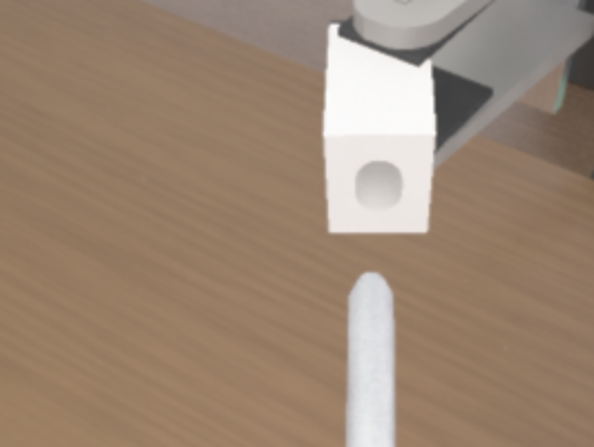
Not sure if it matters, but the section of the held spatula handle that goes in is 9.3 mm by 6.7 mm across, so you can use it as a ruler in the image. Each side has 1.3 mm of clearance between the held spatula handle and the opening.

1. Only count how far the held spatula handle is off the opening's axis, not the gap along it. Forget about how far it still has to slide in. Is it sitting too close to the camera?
Yes

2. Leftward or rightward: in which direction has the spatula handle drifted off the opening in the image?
Leftward
